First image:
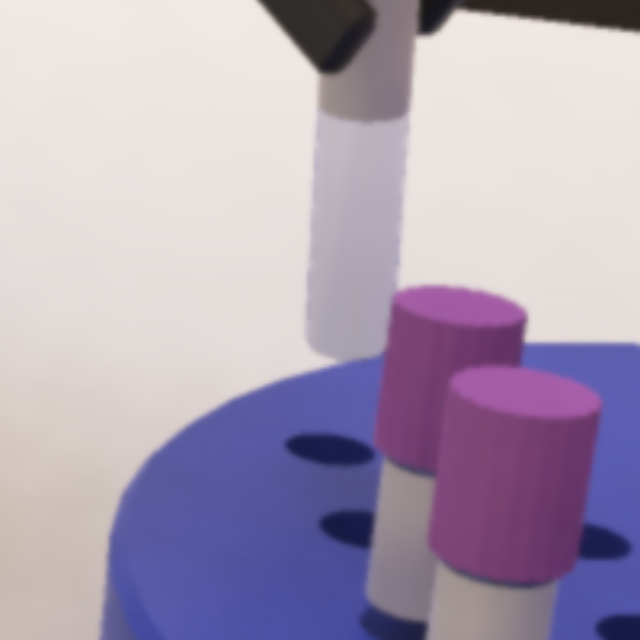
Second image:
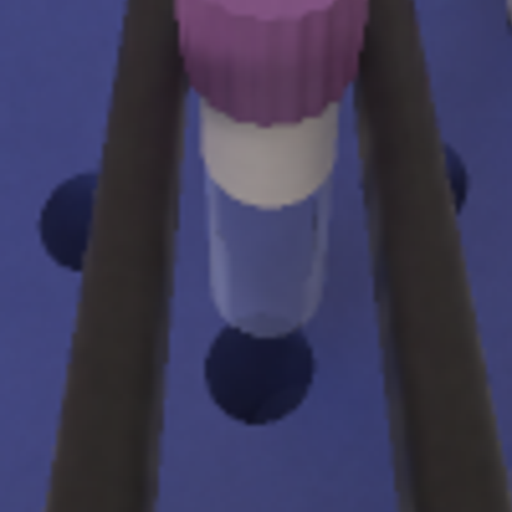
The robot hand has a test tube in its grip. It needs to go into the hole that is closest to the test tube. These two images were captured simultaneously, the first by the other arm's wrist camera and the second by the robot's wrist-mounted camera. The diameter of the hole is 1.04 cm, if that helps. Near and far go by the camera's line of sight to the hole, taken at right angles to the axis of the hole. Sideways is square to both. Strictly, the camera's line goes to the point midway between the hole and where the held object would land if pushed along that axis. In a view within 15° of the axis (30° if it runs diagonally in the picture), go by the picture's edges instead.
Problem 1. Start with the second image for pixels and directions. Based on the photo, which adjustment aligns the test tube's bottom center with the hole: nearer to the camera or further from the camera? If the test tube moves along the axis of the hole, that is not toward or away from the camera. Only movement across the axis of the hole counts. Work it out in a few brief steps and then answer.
The second image: bottom at [267, 286], hole at [259, 367]
The first image: bottom at [348, 343], hole at [330, 449]
Let g be the gap along the axis, d the offset away from the second image's camera, and s the offset to the right in the second image
s ≈ 4.2 mm
In the second image it looks 5.4 mm out along the axis: 0.32 g + 0.95 d - 0.04 s = 5.4
In the first image it looks 11.9 mm out along the axis: 0.94 g - 0.04 d - 0.34 s = 11.9
Solving: g = 14.2 mm, d = 1.1 mm
=> Nearer
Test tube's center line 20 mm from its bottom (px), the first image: [359, 177]
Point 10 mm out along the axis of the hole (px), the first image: [340, 367]
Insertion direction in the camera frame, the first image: [-0.09, 0.95, 0.30]
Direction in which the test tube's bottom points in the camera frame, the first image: [-0.01, 0.89, 0.45]
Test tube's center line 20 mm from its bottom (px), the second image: [268, 191]
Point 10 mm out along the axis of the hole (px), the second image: [240, 336]
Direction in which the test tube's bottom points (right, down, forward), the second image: [0.00, 0.58, 0.81]
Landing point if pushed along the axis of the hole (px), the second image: [292, 334]
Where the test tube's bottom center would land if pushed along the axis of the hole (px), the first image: [333, 463]
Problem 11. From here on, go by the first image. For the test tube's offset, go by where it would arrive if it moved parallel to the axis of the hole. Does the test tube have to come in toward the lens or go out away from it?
out
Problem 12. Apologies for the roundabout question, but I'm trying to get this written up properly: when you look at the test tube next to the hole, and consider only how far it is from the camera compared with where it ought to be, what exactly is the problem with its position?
It's too close to the camera
